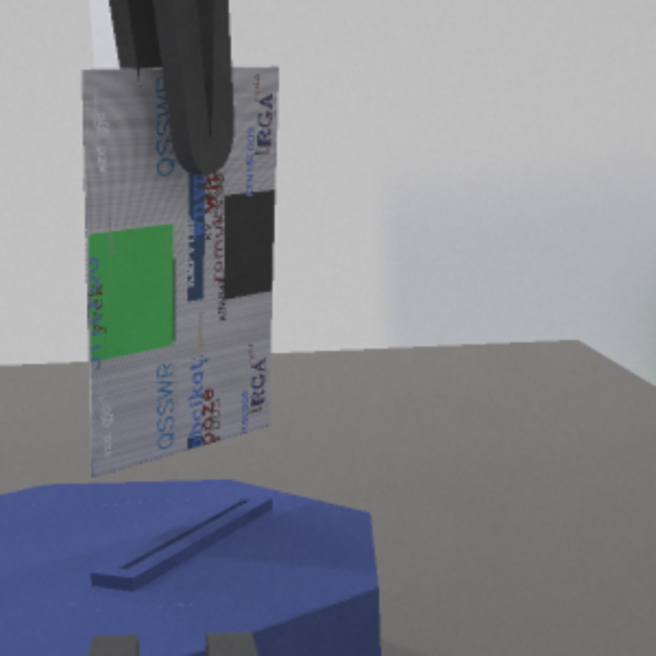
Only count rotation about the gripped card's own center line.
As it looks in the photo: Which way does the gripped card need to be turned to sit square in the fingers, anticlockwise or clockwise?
Anticlockwise
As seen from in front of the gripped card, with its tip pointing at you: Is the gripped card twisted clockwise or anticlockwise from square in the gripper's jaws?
Anticlockwise
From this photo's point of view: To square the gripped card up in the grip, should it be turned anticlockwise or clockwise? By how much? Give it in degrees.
17° anticlockwise
